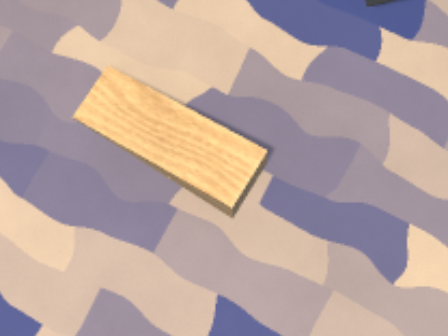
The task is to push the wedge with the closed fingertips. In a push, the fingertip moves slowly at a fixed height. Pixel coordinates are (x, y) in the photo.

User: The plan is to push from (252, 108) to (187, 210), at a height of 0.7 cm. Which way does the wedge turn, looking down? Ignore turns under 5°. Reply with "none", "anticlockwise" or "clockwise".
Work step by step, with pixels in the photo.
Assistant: In the photo, it goes mostly down.
The center of mass is at (190, 150).
The push's line passes right of the center of mass.
Pushing down, right of the center of mass, turns it clockwise.
Answer: clockwise
